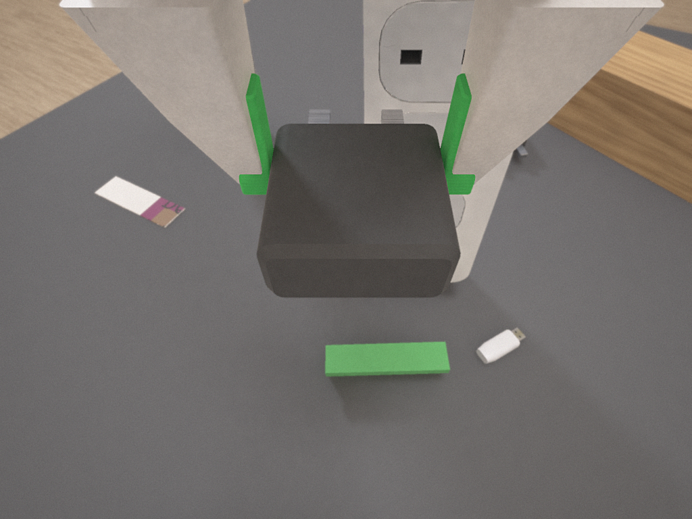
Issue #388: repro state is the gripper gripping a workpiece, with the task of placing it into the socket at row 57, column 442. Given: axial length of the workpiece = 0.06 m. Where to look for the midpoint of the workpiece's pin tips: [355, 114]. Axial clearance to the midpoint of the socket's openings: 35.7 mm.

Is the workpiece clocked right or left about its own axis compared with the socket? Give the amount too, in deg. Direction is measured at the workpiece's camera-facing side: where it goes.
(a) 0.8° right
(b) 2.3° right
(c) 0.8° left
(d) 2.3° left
b
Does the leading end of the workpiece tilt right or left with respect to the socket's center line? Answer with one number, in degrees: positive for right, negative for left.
-4.2
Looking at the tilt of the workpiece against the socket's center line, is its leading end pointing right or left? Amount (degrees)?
4.2° left
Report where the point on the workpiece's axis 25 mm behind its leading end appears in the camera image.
[356, 170]
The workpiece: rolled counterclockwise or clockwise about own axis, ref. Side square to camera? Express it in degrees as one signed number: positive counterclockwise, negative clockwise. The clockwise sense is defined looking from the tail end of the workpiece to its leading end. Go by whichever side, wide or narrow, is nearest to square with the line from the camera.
-1.4
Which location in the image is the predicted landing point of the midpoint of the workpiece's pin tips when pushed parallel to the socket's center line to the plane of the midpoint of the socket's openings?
[362, 55]
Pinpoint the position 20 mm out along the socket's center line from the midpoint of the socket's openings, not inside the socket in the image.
[445, 88]
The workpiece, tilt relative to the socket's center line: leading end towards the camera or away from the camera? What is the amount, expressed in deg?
1.5° towards
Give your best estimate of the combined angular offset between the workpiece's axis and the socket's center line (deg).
4.5
